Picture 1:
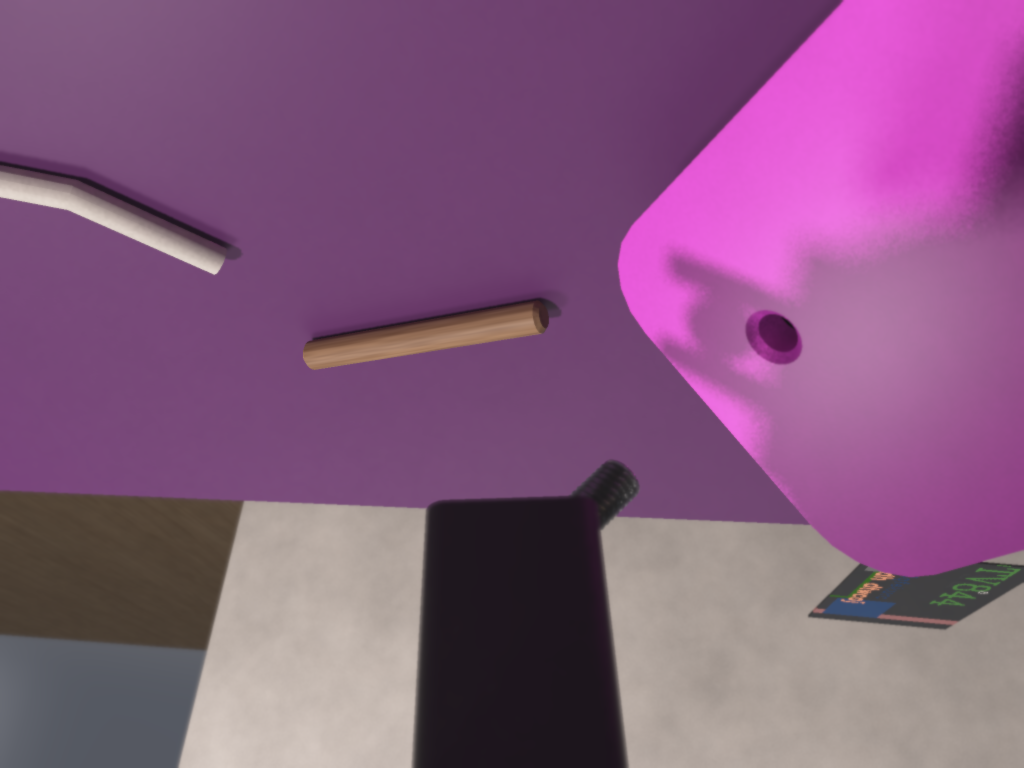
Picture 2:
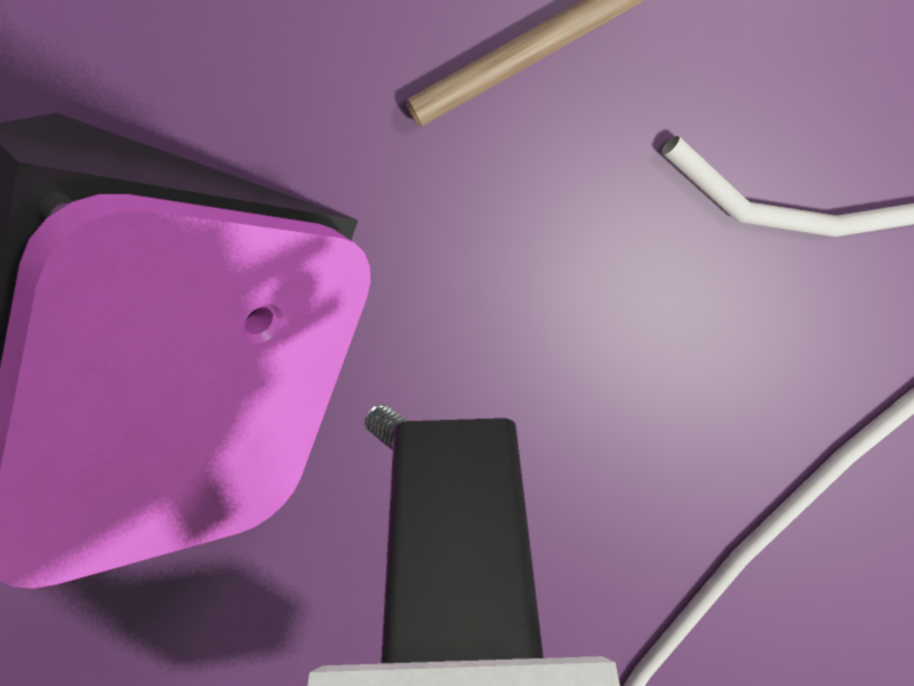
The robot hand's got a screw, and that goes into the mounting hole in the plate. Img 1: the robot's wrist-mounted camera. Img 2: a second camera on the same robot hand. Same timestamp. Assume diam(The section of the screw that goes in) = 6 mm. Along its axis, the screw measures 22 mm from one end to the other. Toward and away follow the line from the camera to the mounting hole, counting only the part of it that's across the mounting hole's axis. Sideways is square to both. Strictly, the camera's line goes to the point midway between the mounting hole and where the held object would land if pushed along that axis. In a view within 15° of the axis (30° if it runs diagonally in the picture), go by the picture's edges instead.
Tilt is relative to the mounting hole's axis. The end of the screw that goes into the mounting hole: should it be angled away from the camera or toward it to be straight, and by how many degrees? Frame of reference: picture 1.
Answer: Away from the camera, 3.2°

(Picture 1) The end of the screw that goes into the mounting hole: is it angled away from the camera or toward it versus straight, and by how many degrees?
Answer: Toward the camera, 3.2°

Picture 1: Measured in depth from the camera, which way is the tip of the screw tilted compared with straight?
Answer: Toward the camera

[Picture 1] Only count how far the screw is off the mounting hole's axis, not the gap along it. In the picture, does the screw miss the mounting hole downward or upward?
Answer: It misses upward in the picture.
